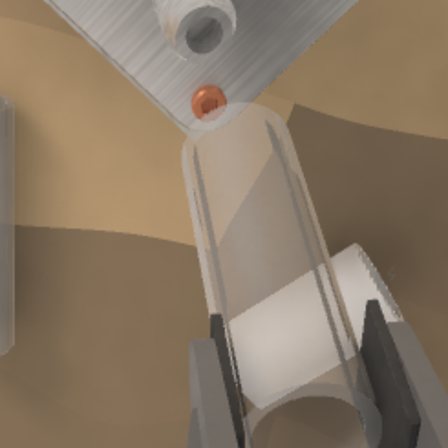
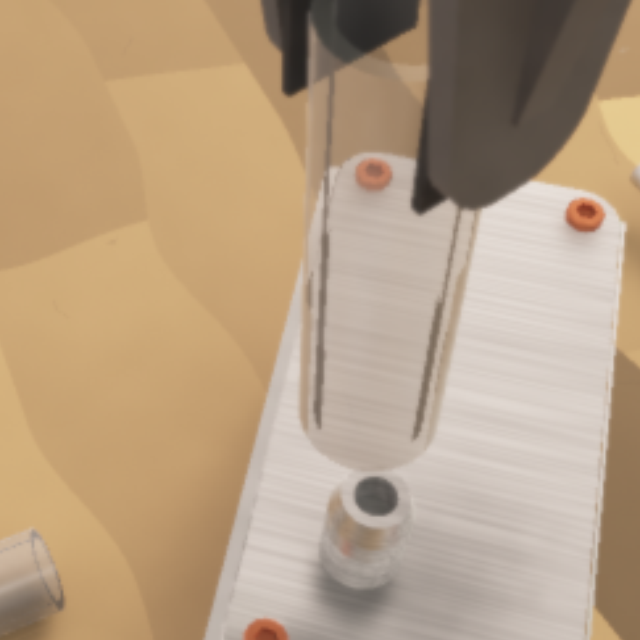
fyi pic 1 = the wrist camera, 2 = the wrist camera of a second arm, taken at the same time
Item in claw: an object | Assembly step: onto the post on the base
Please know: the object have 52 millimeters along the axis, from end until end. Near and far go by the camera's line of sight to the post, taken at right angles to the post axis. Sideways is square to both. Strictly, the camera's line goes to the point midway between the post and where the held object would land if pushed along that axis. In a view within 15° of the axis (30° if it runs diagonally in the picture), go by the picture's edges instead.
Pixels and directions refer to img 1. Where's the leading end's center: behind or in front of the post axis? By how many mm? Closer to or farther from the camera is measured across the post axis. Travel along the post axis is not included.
4 mm behind

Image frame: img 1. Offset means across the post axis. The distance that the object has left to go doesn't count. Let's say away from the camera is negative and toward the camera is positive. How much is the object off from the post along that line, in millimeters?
-4 mm

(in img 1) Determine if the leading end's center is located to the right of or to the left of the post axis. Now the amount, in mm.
2 mm left

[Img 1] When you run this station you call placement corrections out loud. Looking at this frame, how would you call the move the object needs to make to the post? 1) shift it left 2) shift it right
2

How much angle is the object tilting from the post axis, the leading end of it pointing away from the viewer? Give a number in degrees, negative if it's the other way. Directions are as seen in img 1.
-1

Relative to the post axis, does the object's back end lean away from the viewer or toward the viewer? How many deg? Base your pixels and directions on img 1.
1° away

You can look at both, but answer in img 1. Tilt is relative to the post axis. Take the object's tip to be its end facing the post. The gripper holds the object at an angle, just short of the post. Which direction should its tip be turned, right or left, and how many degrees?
Left, 4 degrees

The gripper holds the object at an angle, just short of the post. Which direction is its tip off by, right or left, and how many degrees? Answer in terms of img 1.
Right, 4 degrees

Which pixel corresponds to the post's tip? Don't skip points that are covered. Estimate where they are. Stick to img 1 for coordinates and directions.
(204, 35)

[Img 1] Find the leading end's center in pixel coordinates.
(235, 152)

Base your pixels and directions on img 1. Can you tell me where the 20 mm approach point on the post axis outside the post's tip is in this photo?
(231, 99)

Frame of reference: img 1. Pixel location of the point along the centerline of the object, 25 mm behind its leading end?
(265, 269)

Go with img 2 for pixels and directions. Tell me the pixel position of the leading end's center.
(368, 412)

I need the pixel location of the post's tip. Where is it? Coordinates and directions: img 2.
(375, 496)

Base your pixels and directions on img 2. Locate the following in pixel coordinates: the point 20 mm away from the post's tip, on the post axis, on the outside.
(401, 411)

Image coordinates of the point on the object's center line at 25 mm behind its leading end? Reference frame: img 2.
(385, 257)

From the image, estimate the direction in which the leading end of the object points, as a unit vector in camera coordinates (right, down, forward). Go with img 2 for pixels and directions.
[0.12, 0.60, 0.79]

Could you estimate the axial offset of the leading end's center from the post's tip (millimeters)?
24

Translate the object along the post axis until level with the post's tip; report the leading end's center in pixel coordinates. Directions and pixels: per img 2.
(341, 516)

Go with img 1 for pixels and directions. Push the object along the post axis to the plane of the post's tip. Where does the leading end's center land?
(202, 70)

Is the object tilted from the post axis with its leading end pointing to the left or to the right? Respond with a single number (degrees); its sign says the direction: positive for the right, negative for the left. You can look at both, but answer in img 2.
4

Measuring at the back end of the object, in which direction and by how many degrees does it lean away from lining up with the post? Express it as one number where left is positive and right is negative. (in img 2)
+4°
